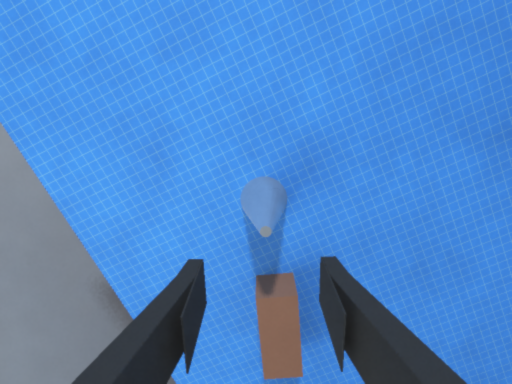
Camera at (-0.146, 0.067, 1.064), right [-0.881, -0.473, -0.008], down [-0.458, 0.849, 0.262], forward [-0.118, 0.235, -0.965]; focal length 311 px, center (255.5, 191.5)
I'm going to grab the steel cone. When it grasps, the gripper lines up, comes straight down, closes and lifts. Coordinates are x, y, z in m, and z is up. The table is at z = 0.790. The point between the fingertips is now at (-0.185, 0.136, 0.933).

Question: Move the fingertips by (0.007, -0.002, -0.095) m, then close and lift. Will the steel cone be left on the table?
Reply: No.

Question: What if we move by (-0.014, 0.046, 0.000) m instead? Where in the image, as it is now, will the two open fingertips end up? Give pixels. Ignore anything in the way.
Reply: (190, 362) and (296, 360)

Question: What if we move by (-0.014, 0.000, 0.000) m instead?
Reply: (232, 294) and (345, 292)

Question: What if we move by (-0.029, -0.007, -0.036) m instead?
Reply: (264, 260) and (355, 259)

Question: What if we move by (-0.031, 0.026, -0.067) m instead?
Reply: (244, 278) and (320, 277)

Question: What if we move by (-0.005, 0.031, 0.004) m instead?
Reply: (184, 340) and (296, 338)

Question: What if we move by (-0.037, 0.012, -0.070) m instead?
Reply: (260, 263) and (336, 261)

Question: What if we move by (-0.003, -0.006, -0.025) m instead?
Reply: (222, 249) and (321, 247)

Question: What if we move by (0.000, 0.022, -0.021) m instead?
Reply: (194, 292) and (292, 290)
